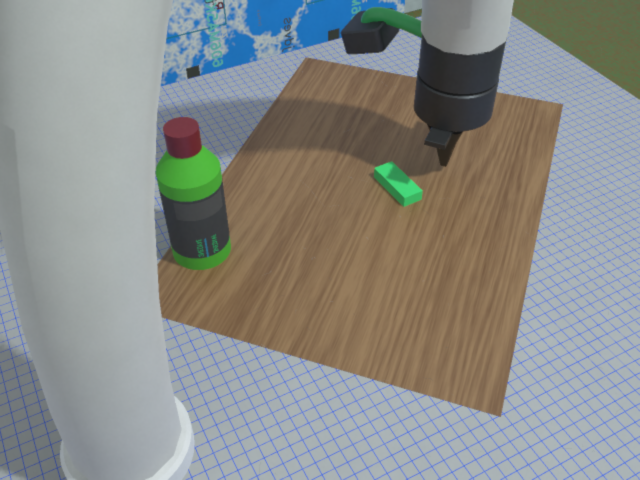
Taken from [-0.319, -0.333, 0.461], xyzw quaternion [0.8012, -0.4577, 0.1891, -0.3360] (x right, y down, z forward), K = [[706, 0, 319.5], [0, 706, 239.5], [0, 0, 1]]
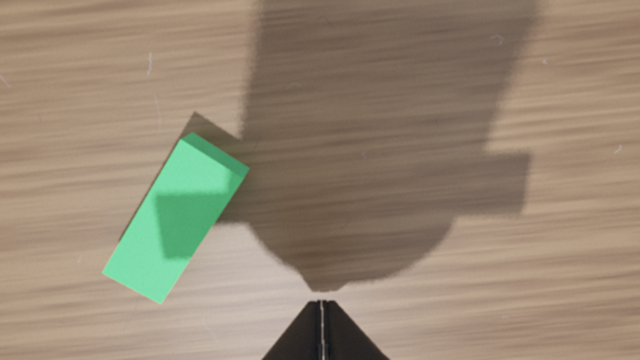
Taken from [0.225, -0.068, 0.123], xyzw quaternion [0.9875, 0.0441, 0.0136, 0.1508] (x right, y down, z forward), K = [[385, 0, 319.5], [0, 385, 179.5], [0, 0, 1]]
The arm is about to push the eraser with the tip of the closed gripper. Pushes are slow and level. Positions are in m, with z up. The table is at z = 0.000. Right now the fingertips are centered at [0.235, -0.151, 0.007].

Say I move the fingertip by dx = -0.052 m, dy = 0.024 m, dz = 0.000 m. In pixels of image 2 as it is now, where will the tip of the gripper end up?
[170, 234]

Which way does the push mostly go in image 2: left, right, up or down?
left

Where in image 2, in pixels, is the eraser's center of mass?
[176, 220]

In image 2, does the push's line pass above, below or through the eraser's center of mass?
Below it

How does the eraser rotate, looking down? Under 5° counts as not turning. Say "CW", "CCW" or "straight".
CW
